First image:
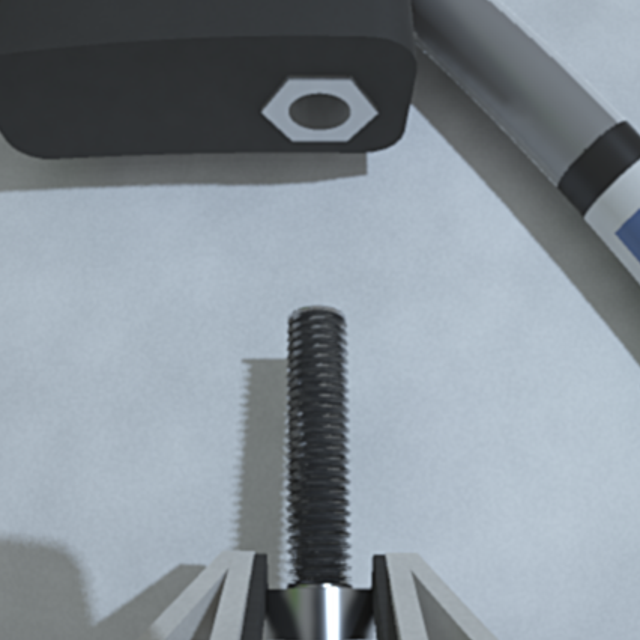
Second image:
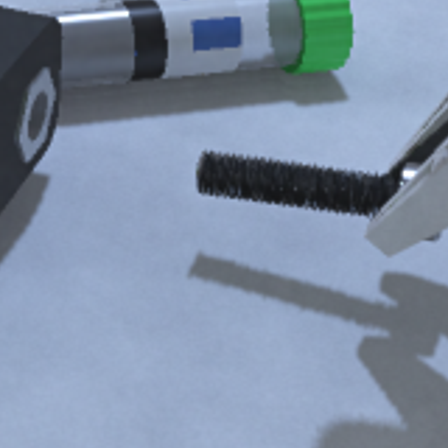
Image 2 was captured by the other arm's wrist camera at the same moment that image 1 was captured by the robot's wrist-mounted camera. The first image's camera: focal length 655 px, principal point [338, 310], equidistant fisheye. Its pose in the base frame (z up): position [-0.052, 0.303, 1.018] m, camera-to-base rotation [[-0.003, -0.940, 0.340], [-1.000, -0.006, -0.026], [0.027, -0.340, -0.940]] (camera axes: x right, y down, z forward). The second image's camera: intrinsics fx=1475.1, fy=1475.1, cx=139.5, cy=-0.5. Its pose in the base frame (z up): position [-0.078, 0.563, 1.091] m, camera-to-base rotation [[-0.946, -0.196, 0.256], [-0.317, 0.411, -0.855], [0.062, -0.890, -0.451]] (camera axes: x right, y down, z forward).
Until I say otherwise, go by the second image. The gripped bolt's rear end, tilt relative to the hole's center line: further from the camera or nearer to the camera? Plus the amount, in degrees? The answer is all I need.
3 degrees nearer
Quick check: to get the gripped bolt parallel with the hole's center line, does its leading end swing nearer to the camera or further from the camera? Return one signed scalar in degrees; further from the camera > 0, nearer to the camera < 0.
-3
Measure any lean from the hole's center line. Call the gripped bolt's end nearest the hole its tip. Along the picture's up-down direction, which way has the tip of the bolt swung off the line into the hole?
Downward
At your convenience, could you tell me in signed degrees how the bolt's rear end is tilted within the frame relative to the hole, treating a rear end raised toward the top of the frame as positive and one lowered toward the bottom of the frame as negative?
+5°
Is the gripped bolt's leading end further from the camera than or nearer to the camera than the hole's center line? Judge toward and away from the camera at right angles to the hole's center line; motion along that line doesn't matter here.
Further
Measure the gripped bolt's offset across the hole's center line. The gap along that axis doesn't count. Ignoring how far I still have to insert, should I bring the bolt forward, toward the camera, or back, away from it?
I should bring it forward.
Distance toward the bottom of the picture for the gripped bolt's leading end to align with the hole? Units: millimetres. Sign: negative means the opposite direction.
-3.7
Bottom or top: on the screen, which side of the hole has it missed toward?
bottom
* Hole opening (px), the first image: [319, 112]
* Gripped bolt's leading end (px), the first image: [317, 317]
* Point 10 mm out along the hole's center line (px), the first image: [318, 157]
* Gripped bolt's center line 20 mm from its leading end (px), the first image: [317, 436]
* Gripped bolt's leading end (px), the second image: [201, 171]
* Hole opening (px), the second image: [37, 115]
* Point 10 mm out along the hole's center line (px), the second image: [80, 125]
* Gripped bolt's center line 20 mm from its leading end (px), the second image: [293, 184]
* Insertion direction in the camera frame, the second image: [-0.95, -0.20, 0.26]
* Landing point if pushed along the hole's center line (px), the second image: [37, 133]
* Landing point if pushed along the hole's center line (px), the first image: [319, 126]
